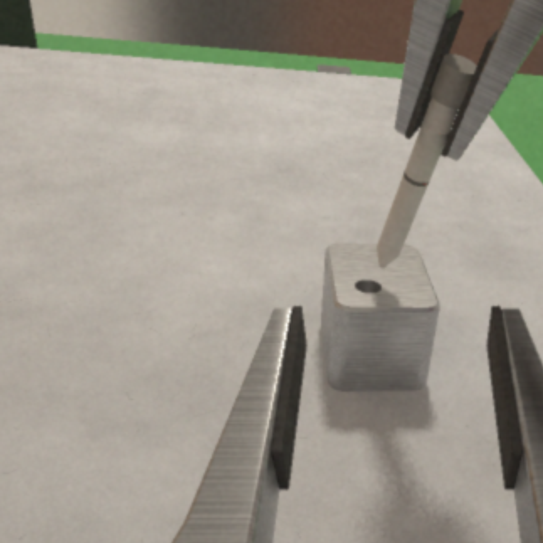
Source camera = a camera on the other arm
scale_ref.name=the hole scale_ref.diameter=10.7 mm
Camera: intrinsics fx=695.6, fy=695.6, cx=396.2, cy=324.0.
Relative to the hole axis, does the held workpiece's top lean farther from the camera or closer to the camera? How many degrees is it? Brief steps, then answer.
If it were straight, the held workpiece would be seen about 62° from end-on
It's seen about 51° from end-on
Its top leans 62 - 51 = 11° closer to the camera, so its leading end points farther from the camera
Answer: 11° closer
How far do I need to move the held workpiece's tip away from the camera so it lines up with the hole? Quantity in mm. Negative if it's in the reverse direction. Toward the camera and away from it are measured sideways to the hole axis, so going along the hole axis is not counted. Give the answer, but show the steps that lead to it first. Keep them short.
Leading end at (381, 266), hole at (368, 286)
Gap along the axis ≈ 7.3 mm
Pushed straight in, it lands at (380, 282)
Its miss has a component of 5.3 px farther from the camera
Scale that way ≈ 1.28 px/mm
Offset = 5.3 / 1.28 = 4.1 mm
Answer: -4.1
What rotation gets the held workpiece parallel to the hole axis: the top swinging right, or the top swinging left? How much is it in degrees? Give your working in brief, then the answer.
Leading end at (381, 266)
50 mm back along its center line: (423, 158)
If it were straight, that would be at (396, 139)
The difference has a component of 28.9 px right
At about 2.92 px/mm, that's 28.9 / 2.92 = 9.9 mm
Its top leans asin(9.9 / 50) = 11° that way, so its leading end points left
Answer: 11° left
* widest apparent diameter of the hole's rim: 28 px
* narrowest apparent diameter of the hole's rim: 14 px
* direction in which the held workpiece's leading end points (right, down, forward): [-0.30, 0.67, 0.68]
